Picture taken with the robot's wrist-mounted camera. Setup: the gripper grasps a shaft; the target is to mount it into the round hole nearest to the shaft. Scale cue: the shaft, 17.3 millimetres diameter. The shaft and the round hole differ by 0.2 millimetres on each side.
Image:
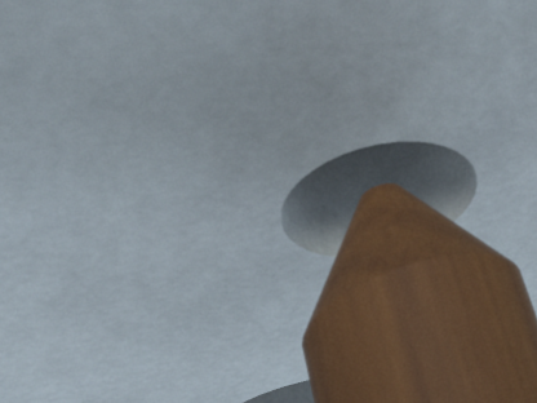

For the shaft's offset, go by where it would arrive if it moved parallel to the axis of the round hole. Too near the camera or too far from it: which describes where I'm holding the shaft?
Too near the camera.
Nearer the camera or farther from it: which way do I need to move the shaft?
Farther from it.
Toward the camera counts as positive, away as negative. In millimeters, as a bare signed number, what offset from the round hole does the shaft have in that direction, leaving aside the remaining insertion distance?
7
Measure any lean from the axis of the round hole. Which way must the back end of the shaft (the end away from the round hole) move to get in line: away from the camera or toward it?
Toward it
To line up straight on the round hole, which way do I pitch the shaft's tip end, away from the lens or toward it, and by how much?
Away from the lens, 4°
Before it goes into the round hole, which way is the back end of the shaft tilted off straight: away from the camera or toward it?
The back end is tilted 4° away from the camera.
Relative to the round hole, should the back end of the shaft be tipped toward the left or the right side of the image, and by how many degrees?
Toward the left side, 4 degrees
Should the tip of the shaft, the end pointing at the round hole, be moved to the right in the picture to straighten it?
Yes
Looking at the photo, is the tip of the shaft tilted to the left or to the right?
To the left.
